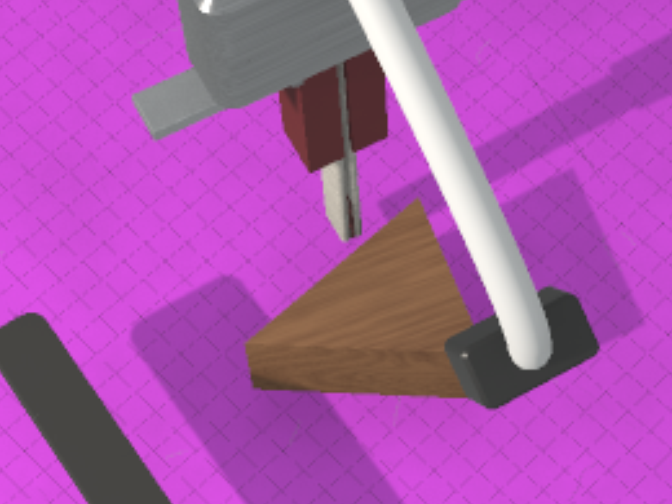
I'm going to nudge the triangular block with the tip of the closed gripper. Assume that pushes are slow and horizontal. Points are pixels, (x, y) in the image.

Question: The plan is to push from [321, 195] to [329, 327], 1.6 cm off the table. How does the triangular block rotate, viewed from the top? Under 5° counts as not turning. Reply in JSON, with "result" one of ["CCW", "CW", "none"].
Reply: {"result": "CCW"}
